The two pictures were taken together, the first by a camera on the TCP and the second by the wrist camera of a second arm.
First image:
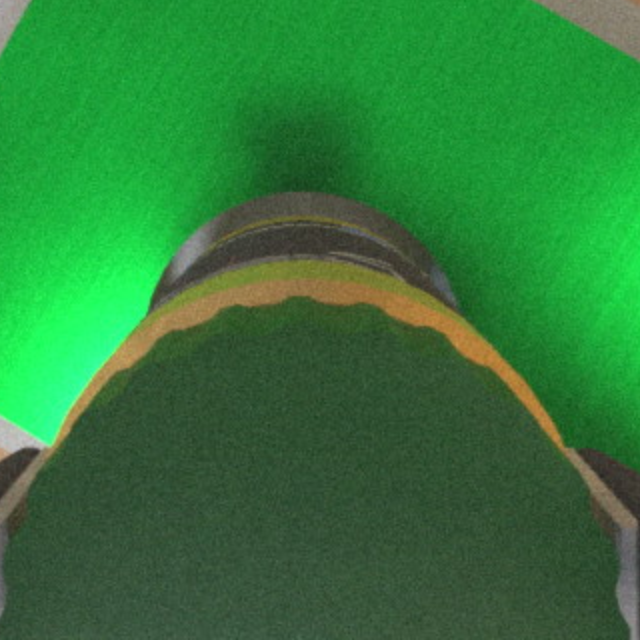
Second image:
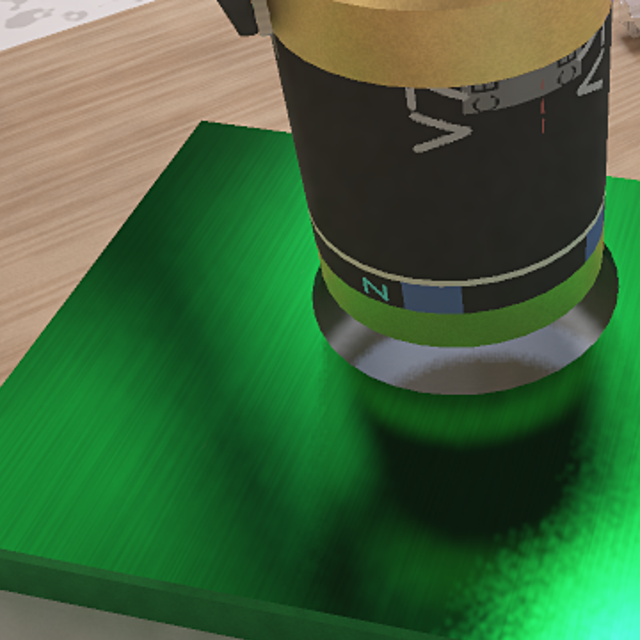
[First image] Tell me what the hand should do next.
It's lined up and straight, so slide it straight in.
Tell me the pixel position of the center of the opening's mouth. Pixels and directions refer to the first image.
[302, 353]
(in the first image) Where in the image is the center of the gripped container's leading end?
[302, 365]
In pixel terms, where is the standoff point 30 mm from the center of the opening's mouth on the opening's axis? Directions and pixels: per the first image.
[303, 401]
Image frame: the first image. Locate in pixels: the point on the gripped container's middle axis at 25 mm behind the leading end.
[303, 408]
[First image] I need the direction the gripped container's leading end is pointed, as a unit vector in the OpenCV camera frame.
[0.05, -0.03, 1.00]
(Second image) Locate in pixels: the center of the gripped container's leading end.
[463, 255]
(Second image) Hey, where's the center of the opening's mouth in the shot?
[466, 281]
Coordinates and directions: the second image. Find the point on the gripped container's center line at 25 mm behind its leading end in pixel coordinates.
[454, 156]
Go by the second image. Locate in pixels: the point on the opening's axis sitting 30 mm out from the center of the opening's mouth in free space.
[456, 167]
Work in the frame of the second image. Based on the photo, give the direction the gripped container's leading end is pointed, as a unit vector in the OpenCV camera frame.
[-0.01, 0.65, 0.76]
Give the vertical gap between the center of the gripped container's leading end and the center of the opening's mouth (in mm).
7
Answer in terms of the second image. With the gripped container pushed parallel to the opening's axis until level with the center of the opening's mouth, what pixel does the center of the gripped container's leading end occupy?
[465, 280]
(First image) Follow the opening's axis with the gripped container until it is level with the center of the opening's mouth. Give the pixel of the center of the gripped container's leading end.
[302, 355]
